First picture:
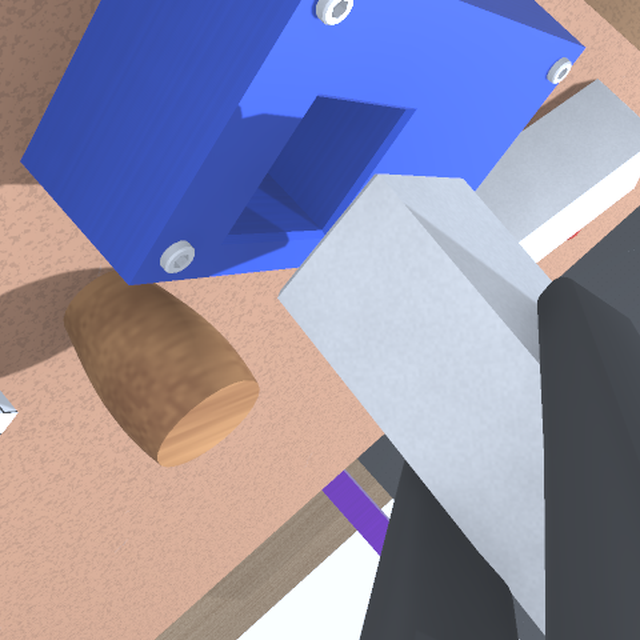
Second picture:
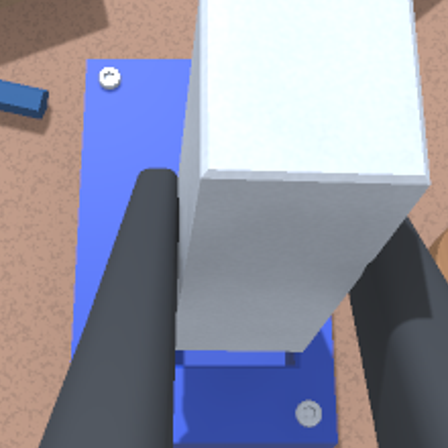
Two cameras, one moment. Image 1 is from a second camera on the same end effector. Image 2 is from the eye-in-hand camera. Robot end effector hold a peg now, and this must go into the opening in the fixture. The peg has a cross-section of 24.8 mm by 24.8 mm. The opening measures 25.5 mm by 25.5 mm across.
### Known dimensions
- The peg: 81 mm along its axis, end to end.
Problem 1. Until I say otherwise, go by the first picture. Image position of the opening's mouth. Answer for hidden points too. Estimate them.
x=322, y=174
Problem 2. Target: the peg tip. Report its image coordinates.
x=370, y=232
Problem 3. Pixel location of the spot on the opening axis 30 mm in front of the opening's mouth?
x=453, y=309
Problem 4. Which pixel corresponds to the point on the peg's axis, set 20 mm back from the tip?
x=452, y=331
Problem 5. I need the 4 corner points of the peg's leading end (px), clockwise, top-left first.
x=374, y=173, x=454, y=178, x=366, y=280, x=280, y=290
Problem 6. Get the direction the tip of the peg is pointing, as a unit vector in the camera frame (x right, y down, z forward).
[-0.62, -0.76, 0.19]
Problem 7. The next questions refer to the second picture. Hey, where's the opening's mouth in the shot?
x=230, y=302
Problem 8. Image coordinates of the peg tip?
x=235, y=288
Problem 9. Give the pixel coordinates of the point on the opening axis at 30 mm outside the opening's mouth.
x=236, y=252
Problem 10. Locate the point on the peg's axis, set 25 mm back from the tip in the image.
x=251, y=245
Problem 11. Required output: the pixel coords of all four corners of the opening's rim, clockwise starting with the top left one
x=169, y=244, x=290, y=244, x=295, y=363, x=167, y=363
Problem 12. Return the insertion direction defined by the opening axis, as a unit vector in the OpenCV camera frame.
[0.00, 0.38, 0.93]
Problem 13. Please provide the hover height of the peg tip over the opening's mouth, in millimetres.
13
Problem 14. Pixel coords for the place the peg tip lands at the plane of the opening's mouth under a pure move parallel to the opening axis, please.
x=233, y=307
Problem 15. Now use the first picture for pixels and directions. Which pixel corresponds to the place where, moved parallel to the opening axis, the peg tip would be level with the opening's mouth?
x=317, y=177
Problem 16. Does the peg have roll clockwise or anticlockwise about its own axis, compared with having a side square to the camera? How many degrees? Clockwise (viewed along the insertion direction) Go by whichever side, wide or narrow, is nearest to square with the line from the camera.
25° anticlockwise
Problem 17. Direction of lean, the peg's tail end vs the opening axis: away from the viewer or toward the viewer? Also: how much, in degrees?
1° away
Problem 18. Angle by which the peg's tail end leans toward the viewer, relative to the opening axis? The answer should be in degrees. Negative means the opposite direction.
-1
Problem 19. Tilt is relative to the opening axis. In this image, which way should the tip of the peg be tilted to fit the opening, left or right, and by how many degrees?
Left, 4 degrees
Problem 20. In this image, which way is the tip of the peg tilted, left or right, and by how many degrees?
Right, 4 degrees
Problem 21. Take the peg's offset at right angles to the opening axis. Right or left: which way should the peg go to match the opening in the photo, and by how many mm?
Right, 1 mm
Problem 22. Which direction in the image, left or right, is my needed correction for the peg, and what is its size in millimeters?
Right, 1 mm
